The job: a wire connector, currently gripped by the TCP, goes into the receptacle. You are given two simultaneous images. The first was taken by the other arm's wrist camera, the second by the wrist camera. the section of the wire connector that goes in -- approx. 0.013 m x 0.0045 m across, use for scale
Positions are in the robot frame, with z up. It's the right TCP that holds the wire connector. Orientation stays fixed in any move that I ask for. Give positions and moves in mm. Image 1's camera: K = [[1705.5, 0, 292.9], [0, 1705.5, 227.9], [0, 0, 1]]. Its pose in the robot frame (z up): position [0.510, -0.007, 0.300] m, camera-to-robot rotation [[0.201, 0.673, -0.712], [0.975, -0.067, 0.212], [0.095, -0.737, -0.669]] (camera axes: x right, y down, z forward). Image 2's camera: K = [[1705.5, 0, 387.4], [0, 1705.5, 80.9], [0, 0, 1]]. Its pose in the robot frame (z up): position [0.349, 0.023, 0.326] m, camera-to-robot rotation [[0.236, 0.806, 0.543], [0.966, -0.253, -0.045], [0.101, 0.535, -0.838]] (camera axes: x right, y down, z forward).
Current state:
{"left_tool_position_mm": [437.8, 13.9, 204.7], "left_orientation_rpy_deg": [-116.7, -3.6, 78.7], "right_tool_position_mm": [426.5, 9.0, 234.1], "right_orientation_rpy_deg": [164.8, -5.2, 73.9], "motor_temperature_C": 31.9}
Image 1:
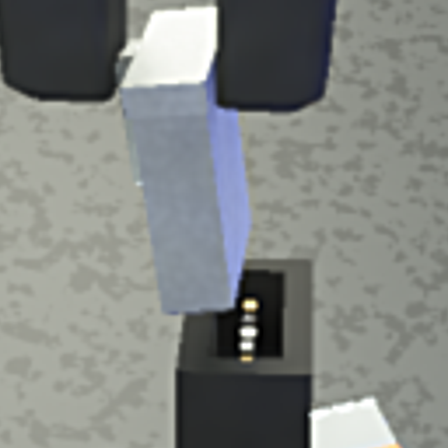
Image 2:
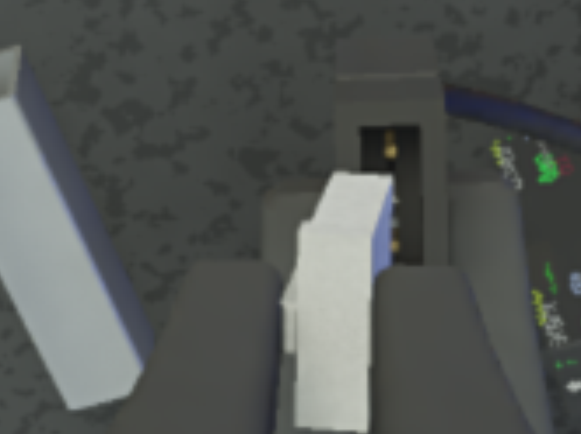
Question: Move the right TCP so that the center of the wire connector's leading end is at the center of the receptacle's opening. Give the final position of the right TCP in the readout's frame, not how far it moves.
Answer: [426.2, 12.0, 229.5]
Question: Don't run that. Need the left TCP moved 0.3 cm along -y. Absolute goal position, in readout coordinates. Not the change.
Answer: [437.8, 10.9, 204.7]
